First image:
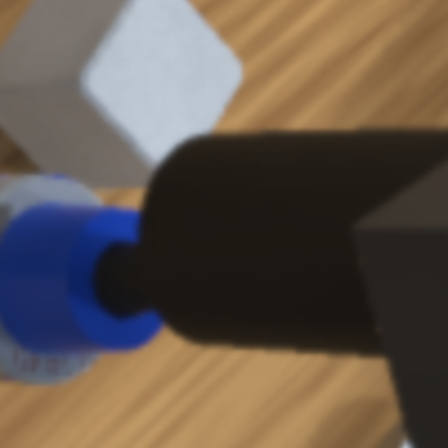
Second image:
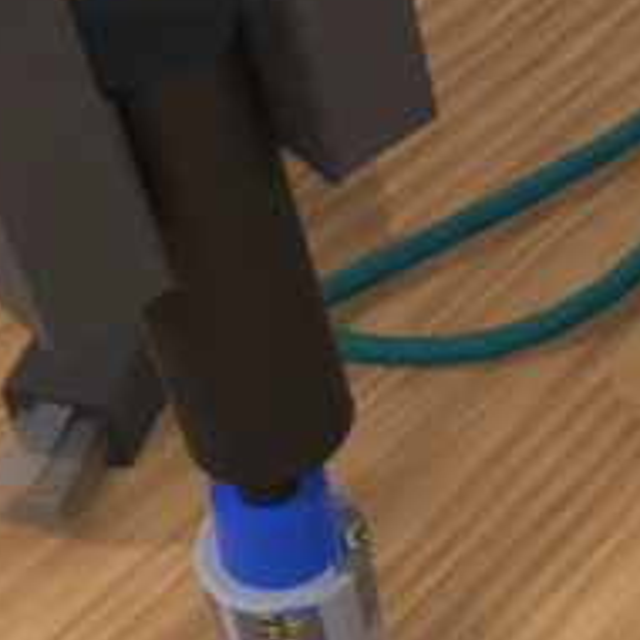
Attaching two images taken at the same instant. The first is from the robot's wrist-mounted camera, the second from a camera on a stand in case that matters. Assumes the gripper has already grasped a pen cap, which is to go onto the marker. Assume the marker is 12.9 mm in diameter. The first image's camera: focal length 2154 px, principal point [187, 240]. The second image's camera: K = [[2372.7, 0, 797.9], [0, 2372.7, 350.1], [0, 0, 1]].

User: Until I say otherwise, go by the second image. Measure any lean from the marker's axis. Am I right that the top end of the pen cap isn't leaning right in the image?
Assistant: Yes
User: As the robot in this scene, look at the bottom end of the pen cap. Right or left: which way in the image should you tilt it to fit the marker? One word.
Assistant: left
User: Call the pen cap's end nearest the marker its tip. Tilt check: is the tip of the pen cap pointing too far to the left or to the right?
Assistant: right
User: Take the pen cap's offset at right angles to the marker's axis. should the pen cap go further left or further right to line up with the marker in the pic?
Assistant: further left
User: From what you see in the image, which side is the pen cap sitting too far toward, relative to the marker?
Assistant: The right
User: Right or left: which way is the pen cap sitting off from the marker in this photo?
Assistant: right
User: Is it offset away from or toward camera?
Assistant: Toward
